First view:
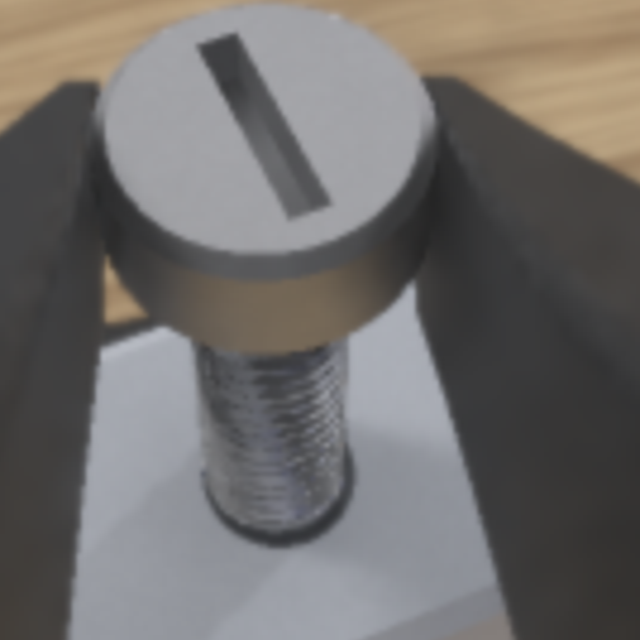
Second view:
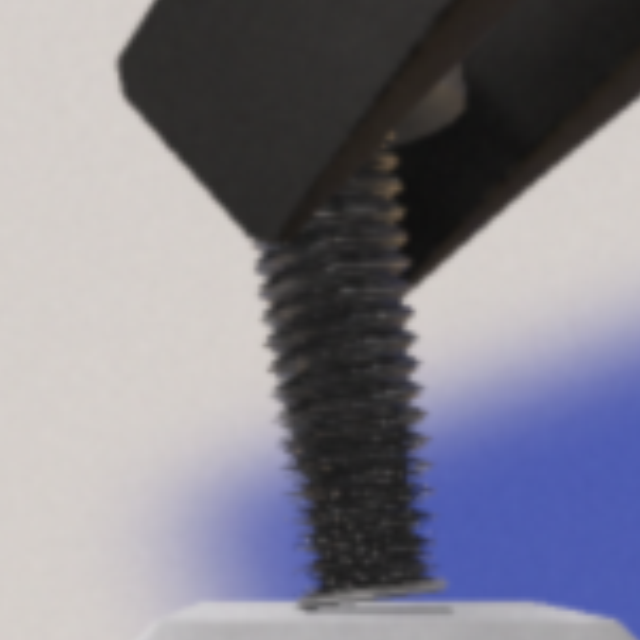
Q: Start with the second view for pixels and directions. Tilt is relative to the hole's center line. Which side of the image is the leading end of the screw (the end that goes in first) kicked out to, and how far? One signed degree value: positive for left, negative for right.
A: -7°

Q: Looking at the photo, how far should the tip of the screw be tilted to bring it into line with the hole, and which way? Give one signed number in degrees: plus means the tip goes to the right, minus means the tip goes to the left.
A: -7°

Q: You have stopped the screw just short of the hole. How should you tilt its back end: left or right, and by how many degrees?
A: Right, 7°
